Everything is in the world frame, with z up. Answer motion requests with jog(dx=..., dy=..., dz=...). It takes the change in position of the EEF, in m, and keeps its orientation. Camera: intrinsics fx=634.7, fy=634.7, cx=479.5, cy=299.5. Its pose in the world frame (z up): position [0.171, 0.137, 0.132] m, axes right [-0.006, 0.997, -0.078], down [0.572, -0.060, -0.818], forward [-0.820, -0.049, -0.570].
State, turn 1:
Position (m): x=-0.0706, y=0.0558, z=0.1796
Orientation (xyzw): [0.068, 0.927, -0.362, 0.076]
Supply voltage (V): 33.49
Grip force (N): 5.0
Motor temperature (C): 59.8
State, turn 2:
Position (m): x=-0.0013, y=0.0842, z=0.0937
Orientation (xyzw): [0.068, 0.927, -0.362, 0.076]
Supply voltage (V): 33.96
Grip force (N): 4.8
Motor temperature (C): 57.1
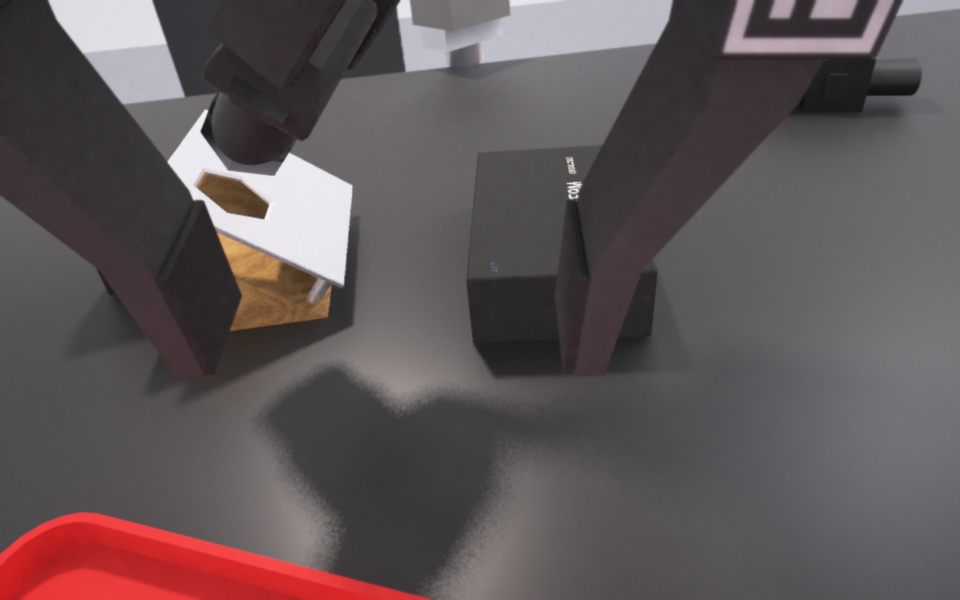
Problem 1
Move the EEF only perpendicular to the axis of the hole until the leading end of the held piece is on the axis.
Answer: jog(dx=-0.0193, dy=0.0007, dz=-0.0026)
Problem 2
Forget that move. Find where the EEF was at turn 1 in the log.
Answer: x=-0.0706, y=0.0558, z=0.1796
